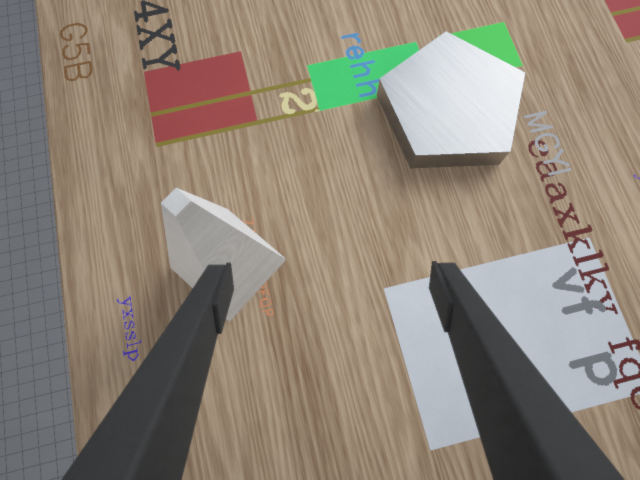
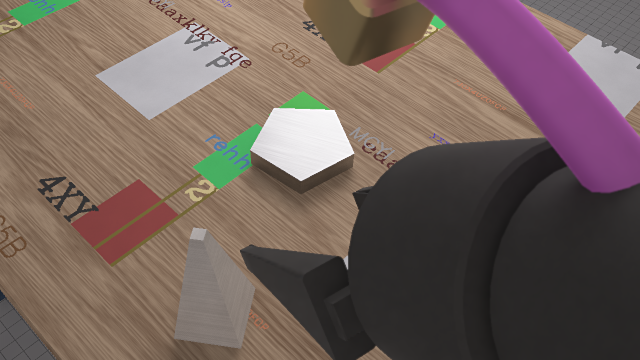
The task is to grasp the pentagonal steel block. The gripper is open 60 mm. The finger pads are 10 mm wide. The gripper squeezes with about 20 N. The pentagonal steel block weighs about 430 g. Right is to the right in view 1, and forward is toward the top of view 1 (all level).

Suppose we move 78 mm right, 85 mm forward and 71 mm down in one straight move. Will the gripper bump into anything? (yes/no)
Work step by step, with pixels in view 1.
Path of the gripper's tip: (331, 275) to (485, 136)
Height above the table: 83 mm to 12 mm
After 125 mm, a finger hits the pentagonal steel block at (414, 151).
Answer: yes
